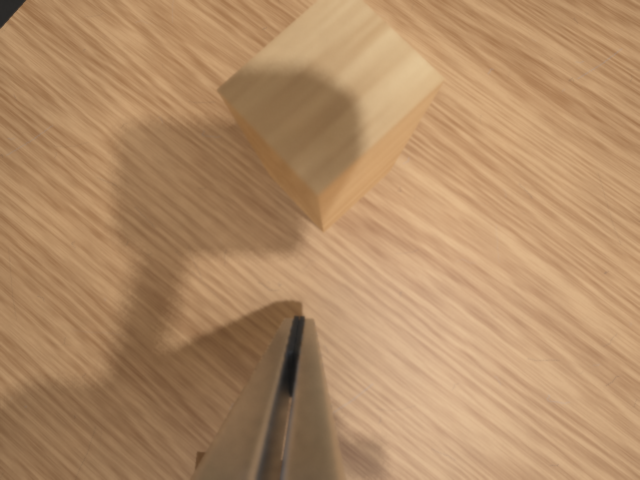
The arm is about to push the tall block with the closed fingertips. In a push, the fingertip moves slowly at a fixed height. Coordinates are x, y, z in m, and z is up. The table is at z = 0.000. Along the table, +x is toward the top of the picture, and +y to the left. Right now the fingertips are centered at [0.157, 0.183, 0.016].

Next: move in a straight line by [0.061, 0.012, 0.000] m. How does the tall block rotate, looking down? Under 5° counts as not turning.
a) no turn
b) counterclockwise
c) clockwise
c

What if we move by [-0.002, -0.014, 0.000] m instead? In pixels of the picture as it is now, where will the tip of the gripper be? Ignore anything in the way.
[341, 342]
